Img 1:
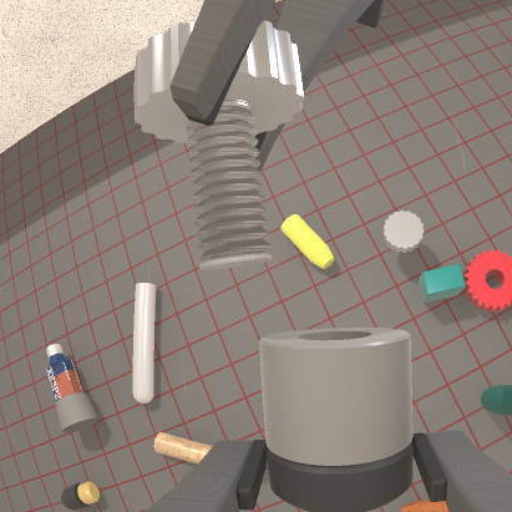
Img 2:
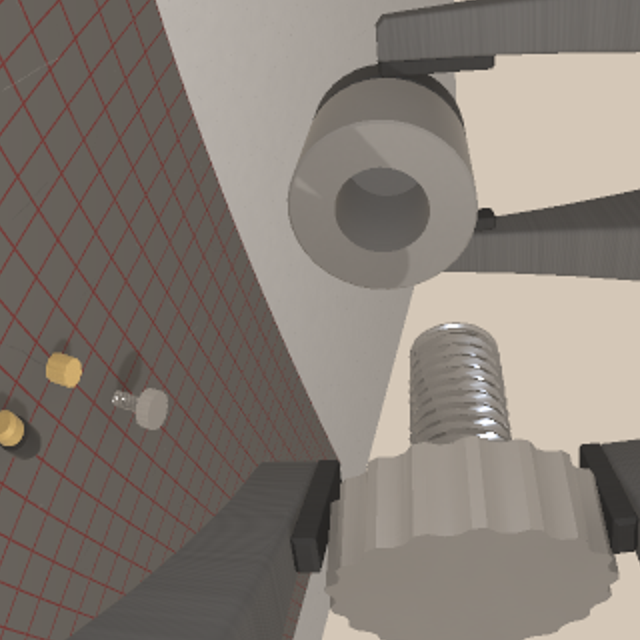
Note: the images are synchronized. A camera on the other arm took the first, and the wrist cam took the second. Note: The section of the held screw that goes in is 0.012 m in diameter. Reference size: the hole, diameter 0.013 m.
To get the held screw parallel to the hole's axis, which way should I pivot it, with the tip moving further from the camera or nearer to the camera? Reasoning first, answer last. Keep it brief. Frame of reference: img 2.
Tip at (454, 352)
30 mm back along its center line: (469, 553)
If it were straight, that would be at (470, 536)
The difference has a component of 18.7 px further from the camera
At about 5.57 px/mm, that's 18.7 / 5.57 = 3.4 mm
Its tail end leans asin(3.4 / 30) = 7° that way, so its tip points nearer to the camera
So: further

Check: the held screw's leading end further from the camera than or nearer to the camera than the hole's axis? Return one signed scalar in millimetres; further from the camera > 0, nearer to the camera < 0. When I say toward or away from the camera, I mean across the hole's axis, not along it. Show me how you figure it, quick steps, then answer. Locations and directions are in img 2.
Img 2: tip at (454, 352), hole at (382, 211)
Img 1: tip at (236, 264), hole at (334, 335)
Let g be the gap along the axis, d the offset away from img 2's camera, and s the offset to the right in img 2
s ≈ 9.3 mm
In img 2 it looks 17.8 mm out along the axis: 0.46 g + 0.88 d - 0.09 s = 17.8
In img 1 it looks 11.4 mm out along the axis: 0.99 g + 0.01 d - 0.12 s = 11.4
Solving: g = 12.5 mm, d = 14.6 mm
So: 14.6
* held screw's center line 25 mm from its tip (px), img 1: (220, 115)
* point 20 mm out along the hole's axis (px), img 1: (330, 220)
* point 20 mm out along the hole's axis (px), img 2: (375, 294)
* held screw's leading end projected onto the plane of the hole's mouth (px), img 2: (449, 299)
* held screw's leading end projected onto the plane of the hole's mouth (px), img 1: (239, 344)

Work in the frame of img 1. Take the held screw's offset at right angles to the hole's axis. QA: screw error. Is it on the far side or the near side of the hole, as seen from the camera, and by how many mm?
Near side, 7.0 mm

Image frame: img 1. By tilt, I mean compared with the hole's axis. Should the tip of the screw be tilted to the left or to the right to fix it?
The tip should be tilted to the left.

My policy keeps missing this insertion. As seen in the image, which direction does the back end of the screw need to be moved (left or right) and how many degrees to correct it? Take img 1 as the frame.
Right, 6 degrees
